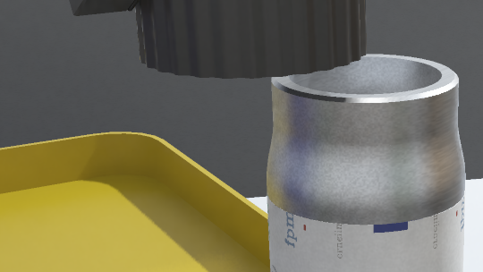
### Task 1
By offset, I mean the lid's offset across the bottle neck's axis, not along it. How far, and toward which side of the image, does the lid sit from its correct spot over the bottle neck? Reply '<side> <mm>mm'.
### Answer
left 24mm

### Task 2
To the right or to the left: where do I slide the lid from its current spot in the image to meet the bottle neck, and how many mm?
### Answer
To the right, 24 mm

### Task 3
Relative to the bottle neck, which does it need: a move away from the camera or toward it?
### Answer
away

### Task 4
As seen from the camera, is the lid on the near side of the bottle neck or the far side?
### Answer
near
